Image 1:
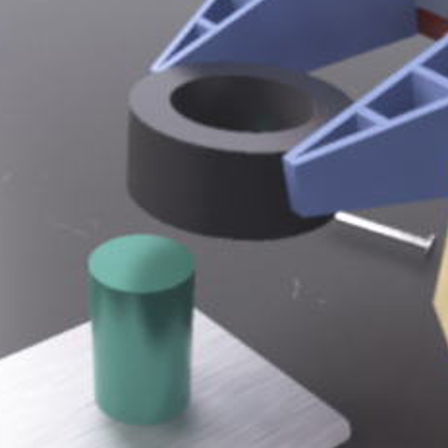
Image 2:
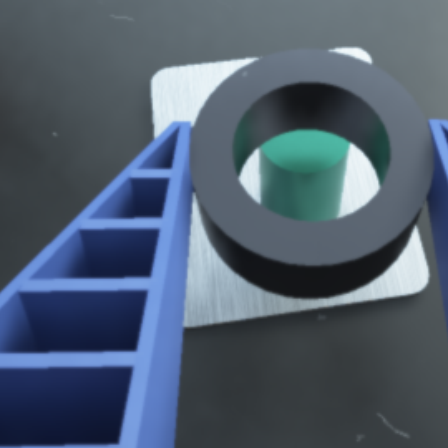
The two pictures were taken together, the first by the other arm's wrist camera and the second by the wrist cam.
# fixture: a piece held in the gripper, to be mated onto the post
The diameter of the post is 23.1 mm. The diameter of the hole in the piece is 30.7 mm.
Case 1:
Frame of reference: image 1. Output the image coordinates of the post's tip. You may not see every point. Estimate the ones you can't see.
(141, 262)
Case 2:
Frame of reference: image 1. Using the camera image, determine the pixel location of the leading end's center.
(234, 186)
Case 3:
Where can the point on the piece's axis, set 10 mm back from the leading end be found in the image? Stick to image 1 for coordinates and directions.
(238, 144)
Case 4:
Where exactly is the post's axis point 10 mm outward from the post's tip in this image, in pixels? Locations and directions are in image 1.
(141, 222)
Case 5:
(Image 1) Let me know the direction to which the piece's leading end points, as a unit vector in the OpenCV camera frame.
[-0.03, 0.85, 0.53]
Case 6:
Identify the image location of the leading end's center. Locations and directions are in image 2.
(308, 191)
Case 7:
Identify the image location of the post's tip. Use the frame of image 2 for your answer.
(304, 132)
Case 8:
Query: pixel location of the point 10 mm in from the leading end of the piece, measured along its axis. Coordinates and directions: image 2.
(310, 170)
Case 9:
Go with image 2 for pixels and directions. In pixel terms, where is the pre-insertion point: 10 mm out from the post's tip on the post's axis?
(306, 109)
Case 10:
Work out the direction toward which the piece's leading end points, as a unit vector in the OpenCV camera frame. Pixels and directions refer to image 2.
[-0.02, 0.53, 0.84]
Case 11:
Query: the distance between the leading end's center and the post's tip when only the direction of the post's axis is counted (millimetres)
12
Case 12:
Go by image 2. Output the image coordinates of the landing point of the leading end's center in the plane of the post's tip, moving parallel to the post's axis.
(306, 217)
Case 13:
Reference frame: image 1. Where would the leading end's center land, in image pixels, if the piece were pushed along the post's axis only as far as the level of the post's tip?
(231, 235)
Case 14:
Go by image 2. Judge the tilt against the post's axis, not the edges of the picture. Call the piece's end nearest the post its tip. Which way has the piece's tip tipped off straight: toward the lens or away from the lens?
Away from the lens, by 3°.
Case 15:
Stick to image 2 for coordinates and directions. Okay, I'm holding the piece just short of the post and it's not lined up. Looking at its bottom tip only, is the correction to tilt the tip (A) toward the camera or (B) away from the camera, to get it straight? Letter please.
A
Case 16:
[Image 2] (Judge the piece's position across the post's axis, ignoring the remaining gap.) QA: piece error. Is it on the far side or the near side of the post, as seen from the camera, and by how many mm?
Near side, 23 mm
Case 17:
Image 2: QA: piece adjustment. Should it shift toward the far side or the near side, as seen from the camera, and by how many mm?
Far side, 23 mm
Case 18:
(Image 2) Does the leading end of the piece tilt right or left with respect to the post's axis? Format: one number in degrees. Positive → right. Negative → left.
0
